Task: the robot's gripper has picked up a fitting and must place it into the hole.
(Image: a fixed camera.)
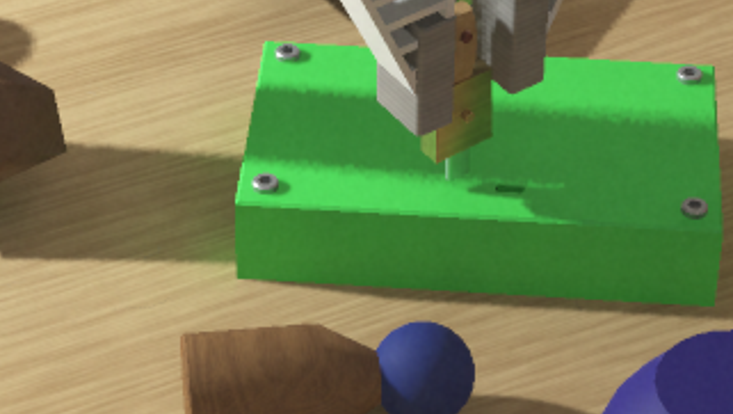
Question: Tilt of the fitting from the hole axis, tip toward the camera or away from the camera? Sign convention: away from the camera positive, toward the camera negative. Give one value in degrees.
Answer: 3
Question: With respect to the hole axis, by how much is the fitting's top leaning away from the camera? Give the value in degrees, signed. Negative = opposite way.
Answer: -3
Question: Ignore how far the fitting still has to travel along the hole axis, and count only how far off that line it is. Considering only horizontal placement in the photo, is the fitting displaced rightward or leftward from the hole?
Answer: It's displaced leftward.
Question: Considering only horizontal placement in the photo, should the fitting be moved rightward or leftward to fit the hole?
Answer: It should be moved rightward.
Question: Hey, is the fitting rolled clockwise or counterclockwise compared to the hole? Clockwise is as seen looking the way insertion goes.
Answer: Counterclockwise
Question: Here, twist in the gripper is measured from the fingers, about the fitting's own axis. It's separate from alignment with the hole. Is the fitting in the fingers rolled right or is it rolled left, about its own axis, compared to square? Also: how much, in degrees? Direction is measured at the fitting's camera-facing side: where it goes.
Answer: Hard to tell from this view: probably between 22 deg left and 13 deg right. I'd look again from closer, or from another side.
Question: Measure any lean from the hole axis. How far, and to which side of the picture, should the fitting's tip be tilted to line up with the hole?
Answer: 2° to the left
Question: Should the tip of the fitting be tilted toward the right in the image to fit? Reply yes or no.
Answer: no
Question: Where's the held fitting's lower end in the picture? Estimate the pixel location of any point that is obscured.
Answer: (457,175)
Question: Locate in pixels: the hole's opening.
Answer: (509,188)
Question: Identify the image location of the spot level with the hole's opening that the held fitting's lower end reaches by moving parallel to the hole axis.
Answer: (456,184)
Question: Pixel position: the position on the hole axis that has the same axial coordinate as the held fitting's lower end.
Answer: (510,179)
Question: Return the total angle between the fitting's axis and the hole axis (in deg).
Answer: 3 deg
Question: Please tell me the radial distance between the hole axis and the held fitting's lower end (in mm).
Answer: 10.5 mm
